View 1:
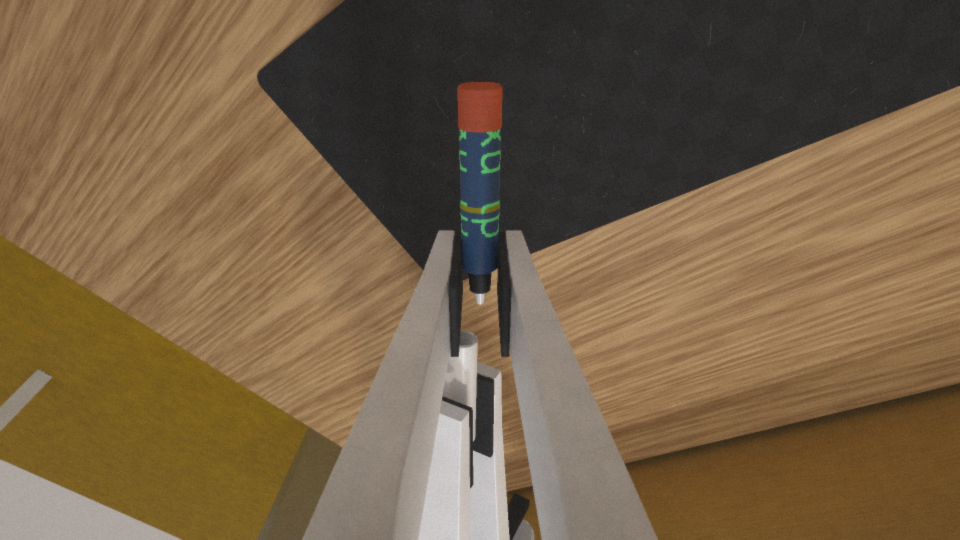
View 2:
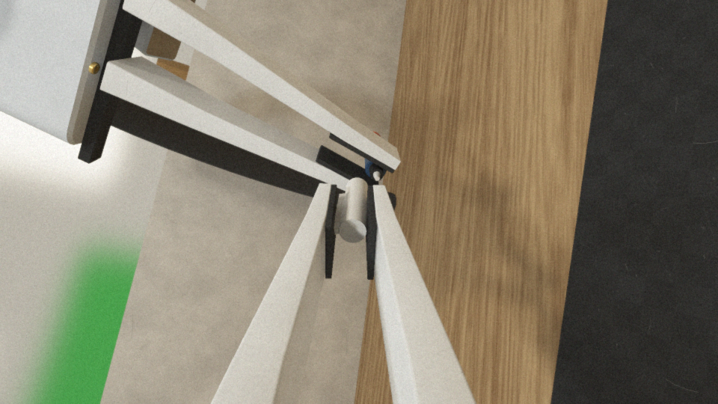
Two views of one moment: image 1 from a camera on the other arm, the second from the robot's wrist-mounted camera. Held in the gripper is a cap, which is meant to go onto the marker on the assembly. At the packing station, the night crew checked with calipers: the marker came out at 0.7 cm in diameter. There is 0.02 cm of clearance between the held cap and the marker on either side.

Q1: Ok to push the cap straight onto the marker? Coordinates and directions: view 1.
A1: No. Shift the cap 5.6 mm right and 7.4 mm away from the camera. Then guide it straight on.
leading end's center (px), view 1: (461, 338)
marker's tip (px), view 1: (480, 302)
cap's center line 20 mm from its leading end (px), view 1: (461, 391)
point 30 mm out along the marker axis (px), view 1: (480, 380)
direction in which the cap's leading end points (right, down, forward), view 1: [0.02, -0.90, -0.43]
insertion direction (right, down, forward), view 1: [0.00, -0.89, -0.46]
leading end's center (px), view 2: (357, 187)
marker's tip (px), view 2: (377, 178)
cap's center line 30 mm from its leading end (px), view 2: (353, 219)
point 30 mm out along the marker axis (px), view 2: (381, 207)
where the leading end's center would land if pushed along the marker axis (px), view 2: (357, 180)
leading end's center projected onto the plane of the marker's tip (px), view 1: (461, 316)
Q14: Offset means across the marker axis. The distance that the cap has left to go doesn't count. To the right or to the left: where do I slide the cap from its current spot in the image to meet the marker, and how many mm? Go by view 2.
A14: To the right, 9.3 mm
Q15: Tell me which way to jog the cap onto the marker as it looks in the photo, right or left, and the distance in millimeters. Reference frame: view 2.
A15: Right, 9.3 millimeters
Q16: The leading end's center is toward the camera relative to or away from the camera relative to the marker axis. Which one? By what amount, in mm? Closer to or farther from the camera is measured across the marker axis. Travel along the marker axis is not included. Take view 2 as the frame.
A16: away, 0.3 mm
